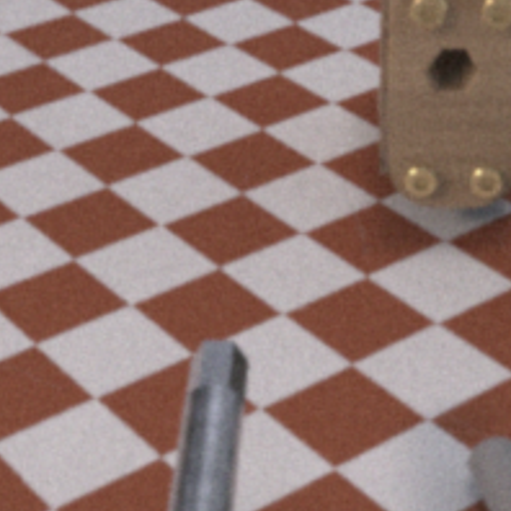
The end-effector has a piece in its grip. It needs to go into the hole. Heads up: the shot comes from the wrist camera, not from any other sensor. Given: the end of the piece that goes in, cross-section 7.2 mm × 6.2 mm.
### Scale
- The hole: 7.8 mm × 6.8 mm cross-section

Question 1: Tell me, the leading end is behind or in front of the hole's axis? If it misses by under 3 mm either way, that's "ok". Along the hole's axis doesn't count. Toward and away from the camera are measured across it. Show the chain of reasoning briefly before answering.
Leading end at [220, 358], hole at [453, 72]
Gap along the axis ≈ 68.2 mm
Pushed straight in, it lands at [252, 108]
Its miss has a component of 39.4 px away from the viewer
Scale that way ≈ 5.91 px/mm
Offset = 39.4 / 5.91 = 6.7 mm
Answer: Behind
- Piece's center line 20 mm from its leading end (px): [207, 461]
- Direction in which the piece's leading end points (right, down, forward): [0.01, -0.67, 0.74]
